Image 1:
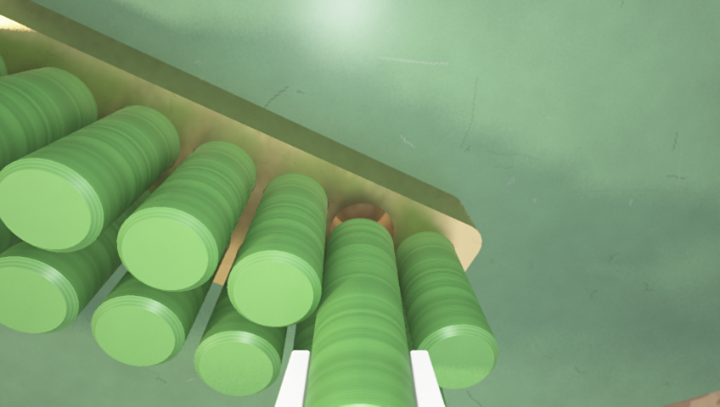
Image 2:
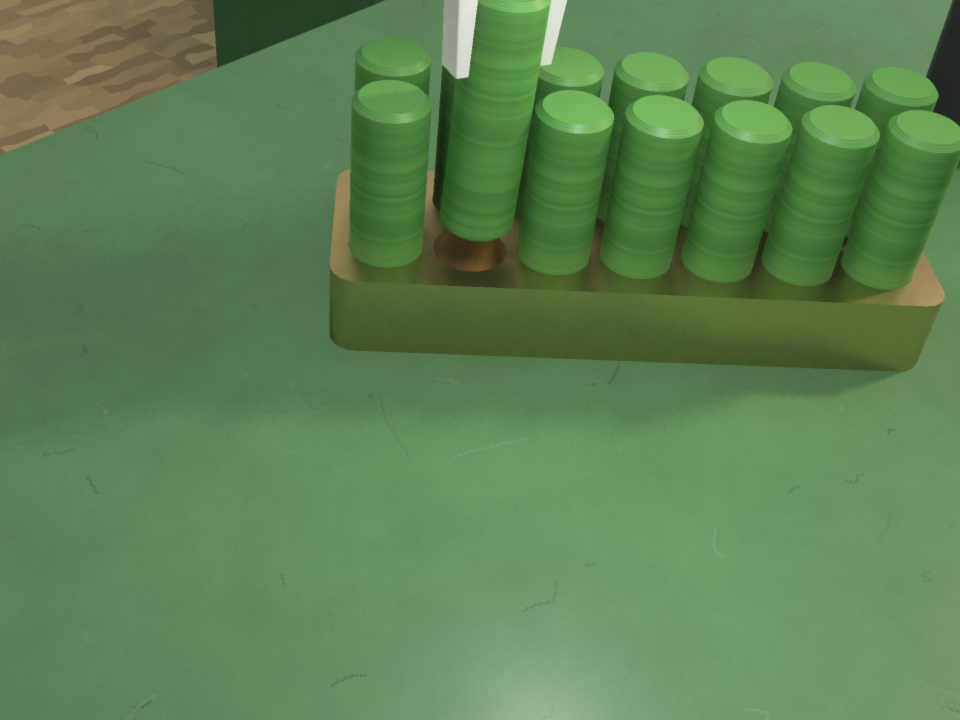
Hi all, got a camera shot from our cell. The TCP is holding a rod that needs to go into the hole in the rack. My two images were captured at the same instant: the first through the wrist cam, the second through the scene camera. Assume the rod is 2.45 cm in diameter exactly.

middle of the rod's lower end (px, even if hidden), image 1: (360, 245)
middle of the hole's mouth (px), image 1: (362, 232)
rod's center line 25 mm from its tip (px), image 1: (360, 285)
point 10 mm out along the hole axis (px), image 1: (363, 245)
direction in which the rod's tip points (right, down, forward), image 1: [0.00, -0.41, 0.91]
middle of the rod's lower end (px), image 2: (475, 223)
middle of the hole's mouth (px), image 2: (469, 248)
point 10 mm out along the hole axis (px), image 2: (472, 224)
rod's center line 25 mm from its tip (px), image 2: (485, 159)
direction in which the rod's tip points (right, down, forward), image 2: [-0.12, 0.75, 0.66]
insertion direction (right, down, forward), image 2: [-0.08, 0.74, 0.66]
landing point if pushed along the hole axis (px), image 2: (473, 247)
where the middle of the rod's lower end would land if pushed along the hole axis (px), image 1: (359, 232)

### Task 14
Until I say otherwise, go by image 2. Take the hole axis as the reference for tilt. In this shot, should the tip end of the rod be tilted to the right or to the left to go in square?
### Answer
It should be tilted to the right.

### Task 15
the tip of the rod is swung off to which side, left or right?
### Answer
left

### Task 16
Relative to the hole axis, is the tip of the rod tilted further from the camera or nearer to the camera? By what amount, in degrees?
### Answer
0.6° nearer

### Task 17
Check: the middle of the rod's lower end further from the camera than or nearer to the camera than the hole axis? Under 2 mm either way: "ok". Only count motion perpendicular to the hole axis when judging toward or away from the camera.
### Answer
ok

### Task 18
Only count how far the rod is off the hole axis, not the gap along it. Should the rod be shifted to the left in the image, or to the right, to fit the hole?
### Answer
It should be shifted to the left.

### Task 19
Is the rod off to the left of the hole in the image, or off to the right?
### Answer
It's off to the right.
